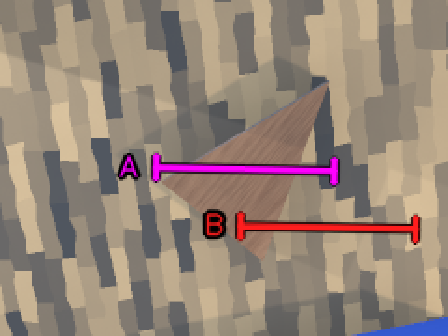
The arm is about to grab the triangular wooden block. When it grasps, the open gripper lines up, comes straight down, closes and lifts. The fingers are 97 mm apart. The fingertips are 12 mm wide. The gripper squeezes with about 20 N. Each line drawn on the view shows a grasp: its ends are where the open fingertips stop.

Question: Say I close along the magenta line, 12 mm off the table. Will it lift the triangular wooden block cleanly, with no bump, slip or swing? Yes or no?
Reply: Yes
